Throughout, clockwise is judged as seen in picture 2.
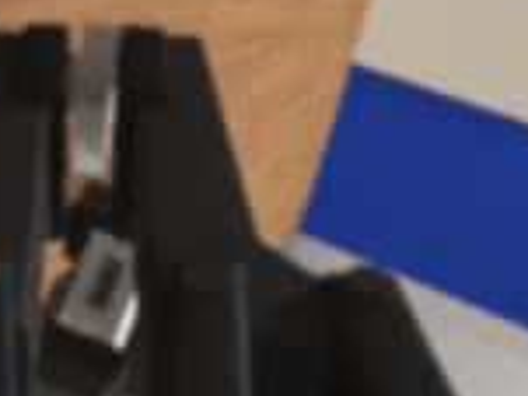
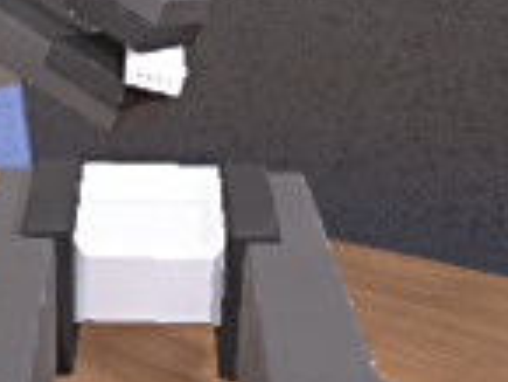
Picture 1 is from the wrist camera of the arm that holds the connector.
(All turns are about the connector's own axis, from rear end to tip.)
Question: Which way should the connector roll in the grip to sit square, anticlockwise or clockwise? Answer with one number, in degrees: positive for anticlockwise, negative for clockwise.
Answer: -7

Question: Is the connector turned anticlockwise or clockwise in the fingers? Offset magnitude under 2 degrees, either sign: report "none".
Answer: Anticlockwise
